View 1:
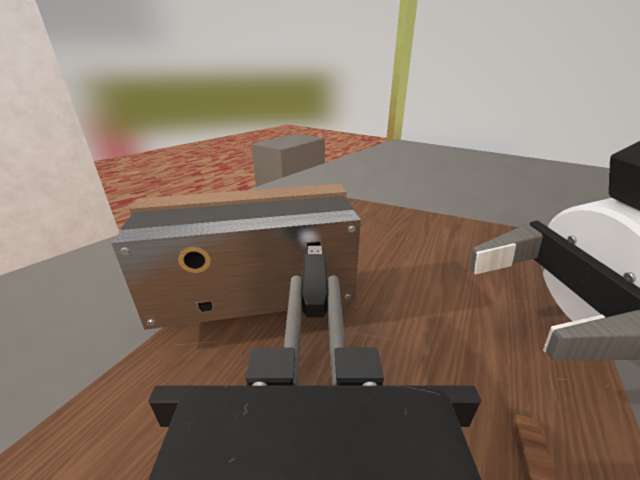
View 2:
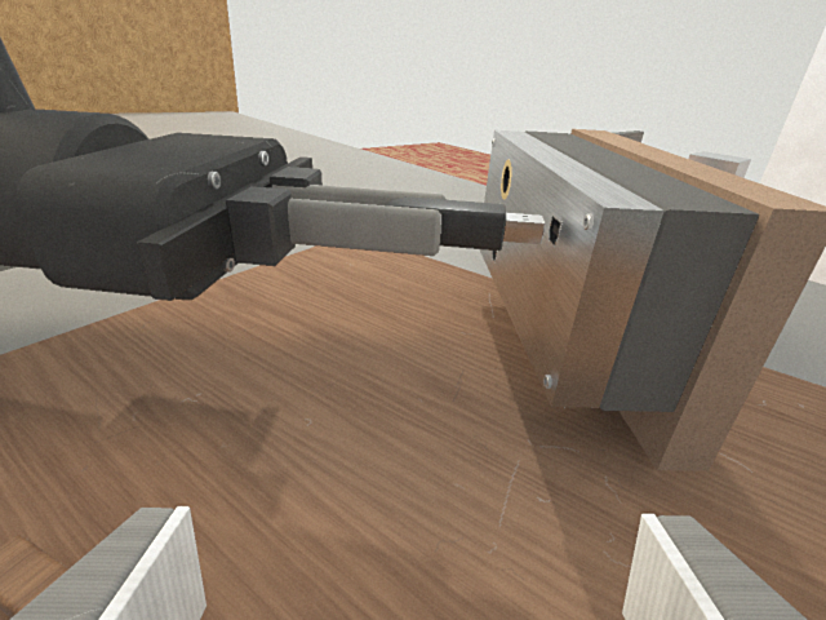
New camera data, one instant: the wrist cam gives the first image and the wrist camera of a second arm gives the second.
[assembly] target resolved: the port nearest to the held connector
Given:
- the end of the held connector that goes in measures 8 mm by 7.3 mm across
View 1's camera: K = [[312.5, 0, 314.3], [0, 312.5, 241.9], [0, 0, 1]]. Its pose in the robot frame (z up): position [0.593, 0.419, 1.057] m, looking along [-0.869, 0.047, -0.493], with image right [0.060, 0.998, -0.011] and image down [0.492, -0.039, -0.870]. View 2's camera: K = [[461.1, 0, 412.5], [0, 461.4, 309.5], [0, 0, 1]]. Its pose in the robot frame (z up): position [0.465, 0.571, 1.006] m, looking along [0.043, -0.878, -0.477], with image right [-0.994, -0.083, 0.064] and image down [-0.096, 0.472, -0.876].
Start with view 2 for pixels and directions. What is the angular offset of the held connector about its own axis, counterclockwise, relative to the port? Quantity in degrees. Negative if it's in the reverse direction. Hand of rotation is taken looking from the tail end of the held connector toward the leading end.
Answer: -0.5
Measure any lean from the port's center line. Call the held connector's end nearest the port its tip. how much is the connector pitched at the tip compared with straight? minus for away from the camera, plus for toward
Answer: +10.6°
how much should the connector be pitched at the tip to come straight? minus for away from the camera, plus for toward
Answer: -10.6°
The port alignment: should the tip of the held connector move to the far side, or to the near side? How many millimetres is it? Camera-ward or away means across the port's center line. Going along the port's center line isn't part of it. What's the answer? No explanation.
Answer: 0.0 mm
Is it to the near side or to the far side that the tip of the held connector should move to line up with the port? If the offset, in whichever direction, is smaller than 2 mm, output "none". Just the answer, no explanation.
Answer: none
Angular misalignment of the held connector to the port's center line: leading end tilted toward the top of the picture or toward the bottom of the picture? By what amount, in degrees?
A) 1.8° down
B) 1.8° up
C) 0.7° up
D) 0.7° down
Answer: A
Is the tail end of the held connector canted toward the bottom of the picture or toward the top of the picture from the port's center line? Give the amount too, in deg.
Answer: 1.8° up
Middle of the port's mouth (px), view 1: [313, 247]
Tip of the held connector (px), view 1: [314, 251]
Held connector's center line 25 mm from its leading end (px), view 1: [314, 276]
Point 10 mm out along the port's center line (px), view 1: [316, 256]
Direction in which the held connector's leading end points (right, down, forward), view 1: [0.00, -0.52, 0.86]
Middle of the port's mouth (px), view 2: [554, 230]
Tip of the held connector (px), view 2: [542, 230]
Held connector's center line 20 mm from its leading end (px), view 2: [478, 225]
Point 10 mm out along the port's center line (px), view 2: [523, 229]
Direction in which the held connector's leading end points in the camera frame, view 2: [0.99, 0.10, -0.11]
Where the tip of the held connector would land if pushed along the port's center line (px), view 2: [554, 231]
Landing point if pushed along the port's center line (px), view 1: [313, 247]
